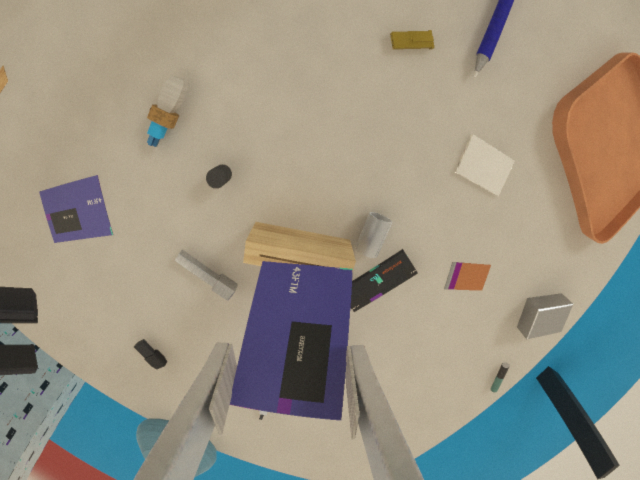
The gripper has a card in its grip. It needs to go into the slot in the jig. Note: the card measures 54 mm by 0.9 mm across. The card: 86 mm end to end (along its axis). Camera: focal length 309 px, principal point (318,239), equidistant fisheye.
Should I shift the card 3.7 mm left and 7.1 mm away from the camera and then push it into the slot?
No. Swing the card's rear end 5° right and 29° towards the camera, pivoting on its tip. Twist it 11° clockwise, as seen from its rear end. Then make that move, and slide it straight in.
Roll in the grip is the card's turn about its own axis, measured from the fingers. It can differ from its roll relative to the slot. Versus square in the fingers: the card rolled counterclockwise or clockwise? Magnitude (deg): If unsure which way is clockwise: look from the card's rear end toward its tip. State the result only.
2° counterclockwise
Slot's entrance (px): (301,263)
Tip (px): (306,265)
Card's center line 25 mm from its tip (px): (301,302)
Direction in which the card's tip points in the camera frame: [0.11, -0.77, 0.62]
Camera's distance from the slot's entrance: 20.0 cm
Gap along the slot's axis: 15.8 mm
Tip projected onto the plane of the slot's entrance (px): (307,253)
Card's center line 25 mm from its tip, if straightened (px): (305,287)
